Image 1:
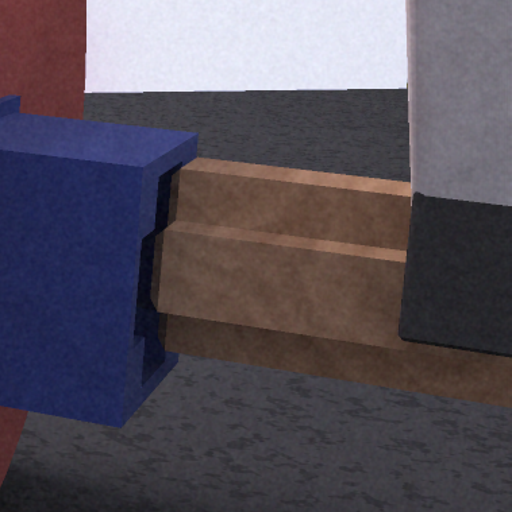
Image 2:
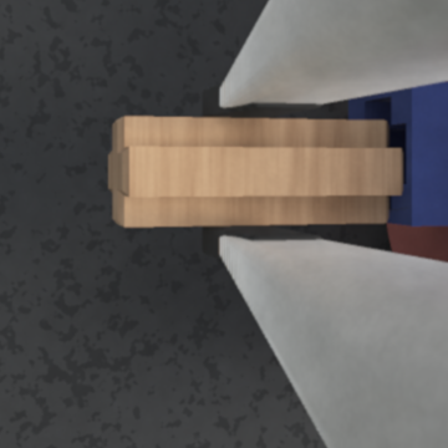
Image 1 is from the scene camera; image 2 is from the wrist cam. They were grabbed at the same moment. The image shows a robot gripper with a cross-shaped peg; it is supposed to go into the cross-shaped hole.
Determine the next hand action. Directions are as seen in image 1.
Move the cross-shaped peg 0.0027 m toward the bottom of the picture and 0.0033 m to the near side. Then slide it straight in.
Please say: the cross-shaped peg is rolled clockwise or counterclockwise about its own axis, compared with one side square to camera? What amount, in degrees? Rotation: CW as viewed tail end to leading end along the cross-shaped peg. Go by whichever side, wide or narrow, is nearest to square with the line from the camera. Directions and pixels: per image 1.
13° counterclockwise
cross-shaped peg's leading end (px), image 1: (171, 251)
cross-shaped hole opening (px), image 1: (162, 272)
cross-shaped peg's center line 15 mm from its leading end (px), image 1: (297, 269)
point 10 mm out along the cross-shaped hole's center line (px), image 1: (246, 284)
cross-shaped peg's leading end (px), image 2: (380, 171)
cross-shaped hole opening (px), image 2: (377, 155)
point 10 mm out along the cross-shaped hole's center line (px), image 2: (336, 154)
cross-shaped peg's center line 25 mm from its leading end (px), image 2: (275, 171)
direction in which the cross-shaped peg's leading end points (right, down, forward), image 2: [0.97, 0.00, 0.22]
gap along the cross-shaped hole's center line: 0.0001 m
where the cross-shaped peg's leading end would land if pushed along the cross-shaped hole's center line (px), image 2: (381, 171)
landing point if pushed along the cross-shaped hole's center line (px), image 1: (170, 251)
